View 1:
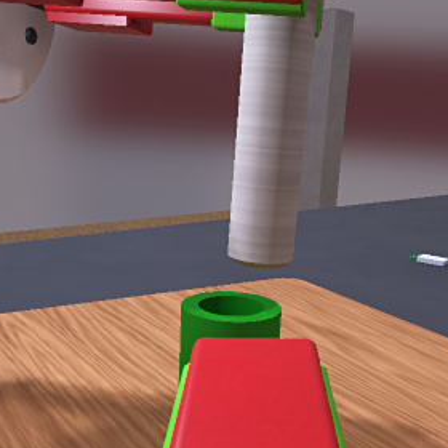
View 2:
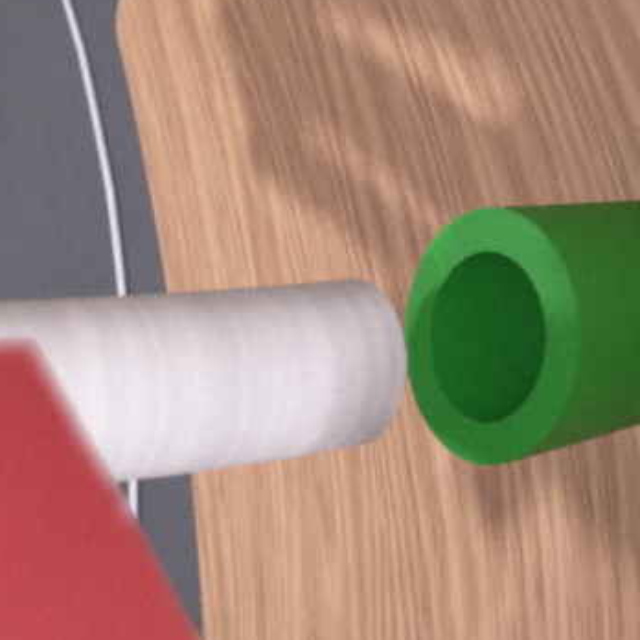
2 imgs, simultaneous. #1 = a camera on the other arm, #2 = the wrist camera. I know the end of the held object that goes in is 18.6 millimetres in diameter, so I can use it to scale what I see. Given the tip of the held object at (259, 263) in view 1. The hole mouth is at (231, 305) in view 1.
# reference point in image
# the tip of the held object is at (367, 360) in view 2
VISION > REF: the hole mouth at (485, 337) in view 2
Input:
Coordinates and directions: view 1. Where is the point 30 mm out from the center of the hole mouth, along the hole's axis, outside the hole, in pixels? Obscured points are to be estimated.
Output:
(237, 200)

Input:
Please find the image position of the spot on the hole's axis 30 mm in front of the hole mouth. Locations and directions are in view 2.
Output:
(285, 362)

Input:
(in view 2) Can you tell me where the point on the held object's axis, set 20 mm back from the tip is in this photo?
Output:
(223, 378)

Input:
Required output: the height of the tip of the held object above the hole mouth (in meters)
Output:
0.012

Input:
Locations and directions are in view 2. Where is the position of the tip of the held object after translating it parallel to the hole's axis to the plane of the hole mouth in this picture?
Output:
(437, 351)

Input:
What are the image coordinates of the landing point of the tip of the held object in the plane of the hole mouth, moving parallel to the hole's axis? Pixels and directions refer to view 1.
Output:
(257, 302)

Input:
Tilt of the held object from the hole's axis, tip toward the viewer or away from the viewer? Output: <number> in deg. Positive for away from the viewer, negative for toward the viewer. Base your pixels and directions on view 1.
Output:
-1

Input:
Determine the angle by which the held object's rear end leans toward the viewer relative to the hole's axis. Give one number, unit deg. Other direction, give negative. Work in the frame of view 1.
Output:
-1

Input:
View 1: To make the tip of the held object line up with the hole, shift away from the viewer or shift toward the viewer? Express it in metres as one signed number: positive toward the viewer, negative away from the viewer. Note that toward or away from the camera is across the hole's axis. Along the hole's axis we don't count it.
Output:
+0.004

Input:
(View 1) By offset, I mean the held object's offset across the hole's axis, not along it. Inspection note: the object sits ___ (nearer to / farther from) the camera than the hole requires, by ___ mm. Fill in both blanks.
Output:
Farther from, 4 mm

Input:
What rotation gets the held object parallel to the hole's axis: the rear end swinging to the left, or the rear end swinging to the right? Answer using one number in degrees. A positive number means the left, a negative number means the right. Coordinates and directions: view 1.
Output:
+1

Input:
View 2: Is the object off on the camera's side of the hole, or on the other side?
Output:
the other side

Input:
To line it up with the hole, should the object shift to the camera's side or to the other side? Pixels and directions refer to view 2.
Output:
the camera's side
